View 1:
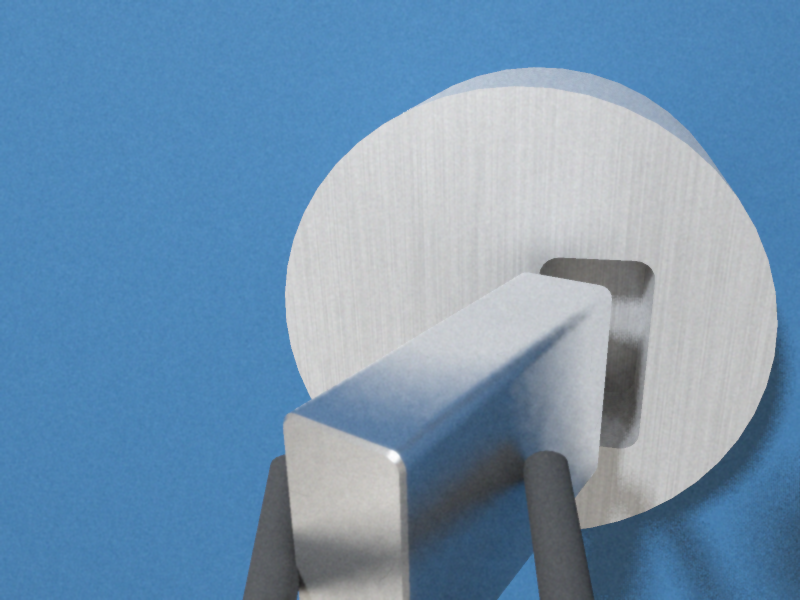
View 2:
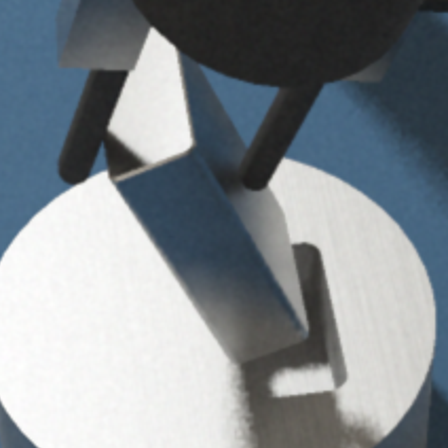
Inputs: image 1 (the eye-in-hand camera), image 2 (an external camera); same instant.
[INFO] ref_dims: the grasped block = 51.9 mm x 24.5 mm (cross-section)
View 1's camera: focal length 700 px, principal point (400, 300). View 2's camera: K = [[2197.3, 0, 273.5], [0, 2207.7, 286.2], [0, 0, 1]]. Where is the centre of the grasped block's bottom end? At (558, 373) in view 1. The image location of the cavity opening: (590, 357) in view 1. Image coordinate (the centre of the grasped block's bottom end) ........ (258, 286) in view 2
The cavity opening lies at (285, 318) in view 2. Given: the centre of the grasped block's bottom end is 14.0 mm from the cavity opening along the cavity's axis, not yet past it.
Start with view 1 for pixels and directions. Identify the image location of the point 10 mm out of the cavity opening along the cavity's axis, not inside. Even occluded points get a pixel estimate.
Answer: (589, 374)
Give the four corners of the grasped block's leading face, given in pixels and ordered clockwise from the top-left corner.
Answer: (521, 273), (610, 289), (594, 471), (514, 445)
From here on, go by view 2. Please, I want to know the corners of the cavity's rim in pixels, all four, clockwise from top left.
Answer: (224, 251), (318, 240), (350, 387), (250, 400)
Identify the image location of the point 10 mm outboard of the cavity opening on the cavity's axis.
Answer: (285, 296)
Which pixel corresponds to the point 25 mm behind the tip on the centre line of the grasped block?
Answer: (226, 234)
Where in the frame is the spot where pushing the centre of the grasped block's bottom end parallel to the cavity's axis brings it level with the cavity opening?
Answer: (258, 317)
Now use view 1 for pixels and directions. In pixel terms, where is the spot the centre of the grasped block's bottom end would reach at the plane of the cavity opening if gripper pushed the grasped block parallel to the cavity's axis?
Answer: (561, 349)
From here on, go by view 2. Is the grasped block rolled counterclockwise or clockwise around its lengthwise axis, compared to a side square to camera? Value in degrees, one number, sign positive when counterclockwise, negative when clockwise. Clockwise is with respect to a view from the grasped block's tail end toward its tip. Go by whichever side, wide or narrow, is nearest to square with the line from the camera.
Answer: -16
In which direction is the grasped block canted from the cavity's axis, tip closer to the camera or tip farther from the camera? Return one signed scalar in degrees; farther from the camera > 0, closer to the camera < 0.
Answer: 1
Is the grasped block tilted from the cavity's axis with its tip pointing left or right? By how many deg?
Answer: 21° right
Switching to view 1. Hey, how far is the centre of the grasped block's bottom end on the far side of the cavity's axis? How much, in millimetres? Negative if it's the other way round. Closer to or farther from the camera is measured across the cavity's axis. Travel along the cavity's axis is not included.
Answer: -1.5
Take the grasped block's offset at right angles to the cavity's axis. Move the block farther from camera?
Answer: Yes
